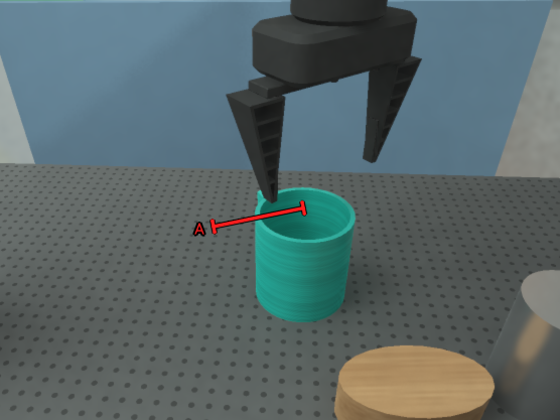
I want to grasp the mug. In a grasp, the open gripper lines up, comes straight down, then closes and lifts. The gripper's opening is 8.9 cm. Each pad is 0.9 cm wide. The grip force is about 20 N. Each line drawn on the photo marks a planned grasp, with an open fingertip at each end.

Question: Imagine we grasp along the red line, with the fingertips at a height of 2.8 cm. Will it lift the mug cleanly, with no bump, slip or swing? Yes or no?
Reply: No
